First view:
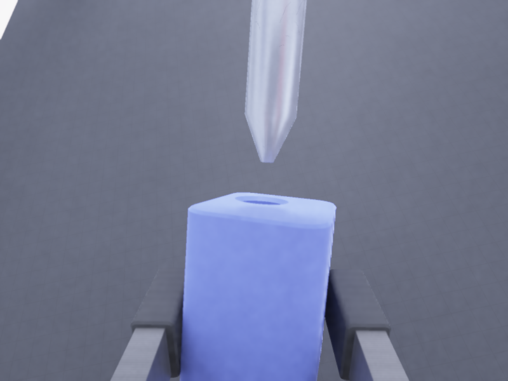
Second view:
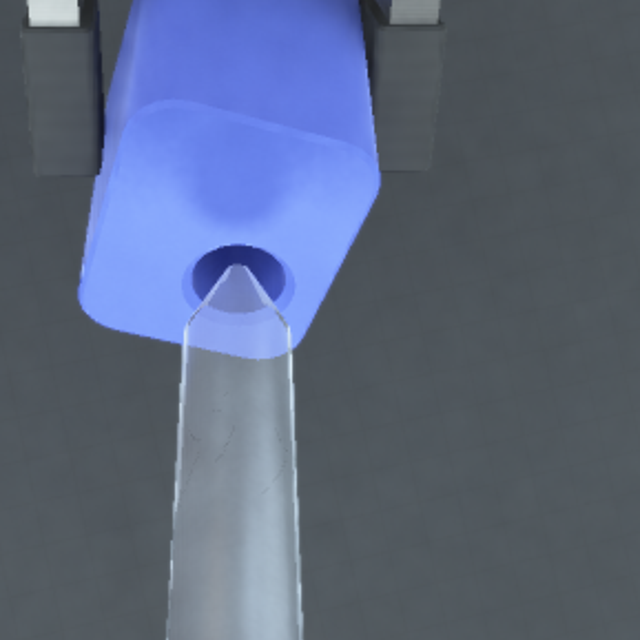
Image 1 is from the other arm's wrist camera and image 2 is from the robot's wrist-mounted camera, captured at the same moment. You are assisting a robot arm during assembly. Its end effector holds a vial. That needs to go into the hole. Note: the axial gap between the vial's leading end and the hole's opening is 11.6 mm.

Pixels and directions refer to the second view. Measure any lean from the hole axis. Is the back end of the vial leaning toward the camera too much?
Yes
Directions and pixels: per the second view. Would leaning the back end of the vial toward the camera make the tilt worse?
Yes
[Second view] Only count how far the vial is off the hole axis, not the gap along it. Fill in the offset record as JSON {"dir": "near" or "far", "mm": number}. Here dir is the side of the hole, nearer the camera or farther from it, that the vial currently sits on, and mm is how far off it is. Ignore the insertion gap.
{"dir": "near", "mm": 13.4}
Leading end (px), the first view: [267, 162]
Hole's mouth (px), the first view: [261, 200]
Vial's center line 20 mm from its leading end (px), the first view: [273, 79]
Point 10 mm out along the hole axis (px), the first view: [264, 166]
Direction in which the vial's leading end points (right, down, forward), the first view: [-0.07, 0.99, 0.15]
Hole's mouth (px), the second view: [238, 286]
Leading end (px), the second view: [237, 273]
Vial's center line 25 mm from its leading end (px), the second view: [236, 425]
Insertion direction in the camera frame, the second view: [0.01, -0.75, 0.66]
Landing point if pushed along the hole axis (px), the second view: [238, 213]
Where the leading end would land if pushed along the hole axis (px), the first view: [263, 207]
